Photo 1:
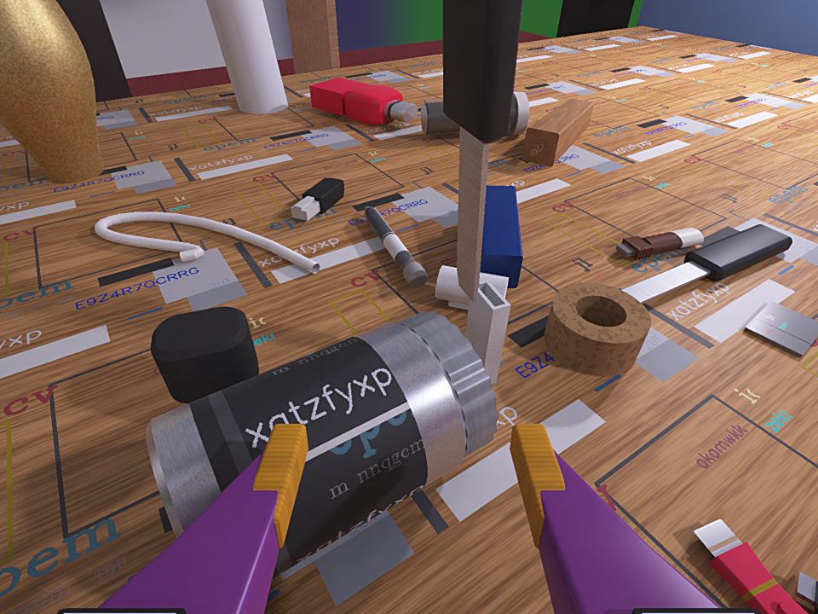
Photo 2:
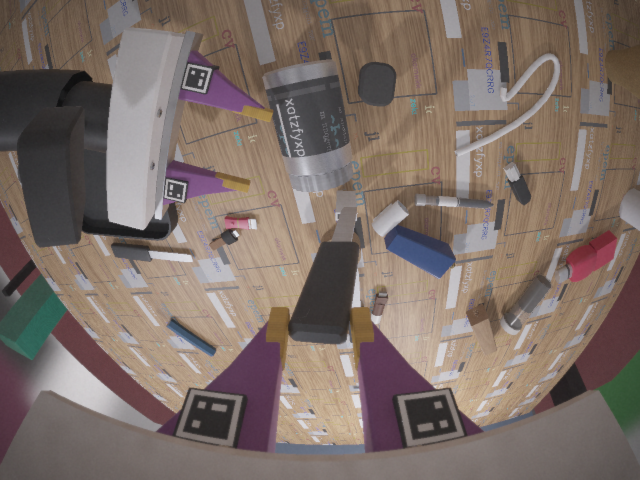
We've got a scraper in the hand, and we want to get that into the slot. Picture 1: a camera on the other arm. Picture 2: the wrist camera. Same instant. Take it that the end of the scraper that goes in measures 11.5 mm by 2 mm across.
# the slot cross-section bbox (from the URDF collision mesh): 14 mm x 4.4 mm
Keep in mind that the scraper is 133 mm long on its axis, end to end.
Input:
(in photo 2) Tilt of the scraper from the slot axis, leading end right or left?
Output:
Right
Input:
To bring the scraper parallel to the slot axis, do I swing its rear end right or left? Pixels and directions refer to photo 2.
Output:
Right
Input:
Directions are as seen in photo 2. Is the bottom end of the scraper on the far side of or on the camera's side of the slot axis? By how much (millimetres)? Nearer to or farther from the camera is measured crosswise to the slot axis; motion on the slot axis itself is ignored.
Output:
Camera's side, 8.4 mm
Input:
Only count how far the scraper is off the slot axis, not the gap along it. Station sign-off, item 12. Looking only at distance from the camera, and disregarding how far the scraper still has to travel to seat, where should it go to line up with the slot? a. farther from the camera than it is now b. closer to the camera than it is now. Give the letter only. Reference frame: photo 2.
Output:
a
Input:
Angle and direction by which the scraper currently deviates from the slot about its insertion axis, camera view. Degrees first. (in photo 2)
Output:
6° counterclockwise
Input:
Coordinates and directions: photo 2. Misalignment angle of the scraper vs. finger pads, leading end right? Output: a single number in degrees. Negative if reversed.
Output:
+11
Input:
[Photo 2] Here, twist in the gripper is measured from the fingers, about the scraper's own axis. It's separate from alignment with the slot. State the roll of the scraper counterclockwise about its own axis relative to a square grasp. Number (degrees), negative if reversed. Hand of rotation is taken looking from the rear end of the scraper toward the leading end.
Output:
+5
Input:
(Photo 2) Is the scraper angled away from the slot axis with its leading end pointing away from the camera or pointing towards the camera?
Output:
Away
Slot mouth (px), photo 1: [490, 294]
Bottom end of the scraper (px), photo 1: [466, 293]
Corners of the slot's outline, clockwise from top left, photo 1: [476, 284], [486, 282], [505, 303], [494, 306]
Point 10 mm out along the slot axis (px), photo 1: [493, 272]
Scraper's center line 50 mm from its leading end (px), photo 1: [472, 174]
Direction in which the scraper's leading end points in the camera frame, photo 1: [0.06, 0.67, 0.74]
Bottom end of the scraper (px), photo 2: [350, 207]
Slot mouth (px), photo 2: [346, 216]
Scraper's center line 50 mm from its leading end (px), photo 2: [342, 236]
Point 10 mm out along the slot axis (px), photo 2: [346, 223]
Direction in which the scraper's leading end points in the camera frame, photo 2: [0.19, -0.45, 0.87]
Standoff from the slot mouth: 1.0 mm
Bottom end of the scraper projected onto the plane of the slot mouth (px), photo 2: [350, 207]
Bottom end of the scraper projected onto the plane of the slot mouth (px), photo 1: [466, 295]
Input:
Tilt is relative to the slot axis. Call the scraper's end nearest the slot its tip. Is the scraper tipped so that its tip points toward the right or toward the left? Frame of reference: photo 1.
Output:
Its tip points toward the right.
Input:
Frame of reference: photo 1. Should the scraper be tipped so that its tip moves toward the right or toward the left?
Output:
Its tip should move toward the left.
